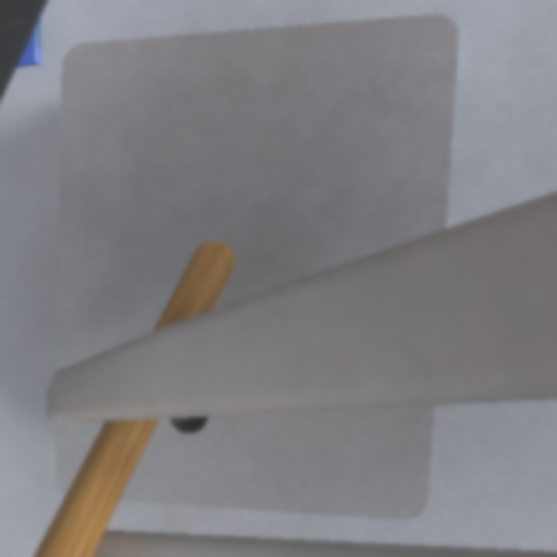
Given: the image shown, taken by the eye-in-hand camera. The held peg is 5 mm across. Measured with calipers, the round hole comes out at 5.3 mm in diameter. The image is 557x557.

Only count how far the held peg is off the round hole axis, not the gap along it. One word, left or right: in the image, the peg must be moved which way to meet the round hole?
left
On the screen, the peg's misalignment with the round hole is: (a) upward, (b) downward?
(a) upward
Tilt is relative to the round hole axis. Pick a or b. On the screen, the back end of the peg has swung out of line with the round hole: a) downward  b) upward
a
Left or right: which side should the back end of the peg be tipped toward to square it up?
Right
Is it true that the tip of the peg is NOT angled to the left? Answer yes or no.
yes
